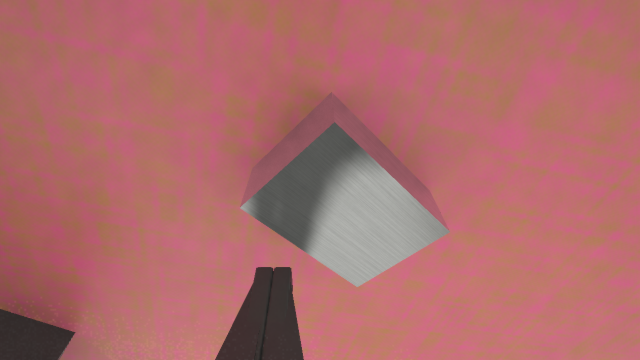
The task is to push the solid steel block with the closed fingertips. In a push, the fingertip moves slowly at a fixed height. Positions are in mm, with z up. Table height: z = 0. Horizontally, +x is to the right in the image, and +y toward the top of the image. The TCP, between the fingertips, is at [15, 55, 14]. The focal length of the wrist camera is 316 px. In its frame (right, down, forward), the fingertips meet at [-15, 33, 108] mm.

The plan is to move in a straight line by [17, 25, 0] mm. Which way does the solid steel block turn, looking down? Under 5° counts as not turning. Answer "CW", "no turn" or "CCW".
no turn
